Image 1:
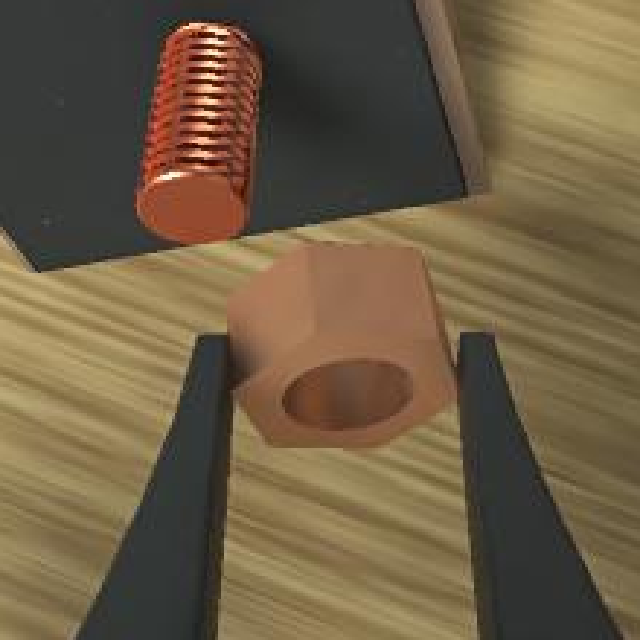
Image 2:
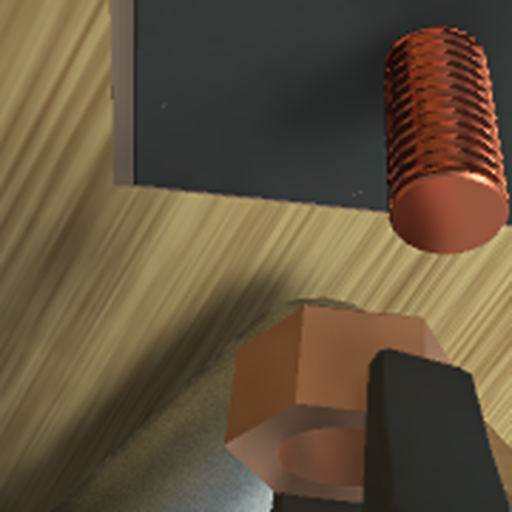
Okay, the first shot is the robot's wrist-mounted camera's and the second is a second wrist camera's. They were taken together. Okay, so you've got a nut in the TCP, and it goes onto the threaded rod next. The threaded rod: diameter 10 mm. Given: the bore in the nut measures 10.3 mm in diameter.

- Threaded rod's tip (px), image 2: (449, 216)
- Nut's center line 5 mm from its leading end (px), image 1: (343, 355)
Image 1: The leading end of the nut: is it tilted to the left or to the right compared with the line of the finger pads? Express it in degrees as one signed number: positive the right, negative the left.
-7
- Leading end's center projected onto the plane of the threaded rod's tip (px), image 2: (349, 295)
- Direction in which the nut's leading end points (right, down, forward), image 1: [-0.11, -0.68, 0.72]
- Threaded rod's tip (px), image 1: (192, 211)
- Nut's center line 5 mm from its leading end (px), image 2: (346, 416)
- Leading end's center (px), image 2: (349, 360)
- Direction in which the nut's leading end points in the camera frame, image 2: [0.05, -0.76, 0.65]
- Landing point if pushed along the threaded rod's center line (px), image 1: (336, 236)
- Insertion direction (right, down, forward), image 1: [0.01, -0.69, 0.73]
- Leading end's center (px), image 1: (336, 303)
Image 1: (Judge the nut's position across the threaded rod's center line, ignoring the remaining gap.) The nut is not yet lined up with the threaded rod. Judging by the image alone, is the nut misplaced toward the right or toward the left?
Toward the right
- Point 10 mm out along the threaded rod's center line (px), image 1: (179, 311)
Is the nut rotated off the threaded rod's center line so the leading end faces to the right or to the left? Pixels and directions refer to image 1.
Left
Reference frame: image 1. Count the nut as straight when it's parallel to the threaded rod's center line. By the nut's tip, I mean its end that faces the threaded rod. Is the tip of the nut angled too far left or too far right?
Too far left
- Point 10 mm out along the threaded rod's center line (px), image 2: (458, 315)
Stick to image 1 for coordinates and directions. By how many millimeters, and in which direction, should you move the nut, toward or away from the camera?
2 mm toward the camera
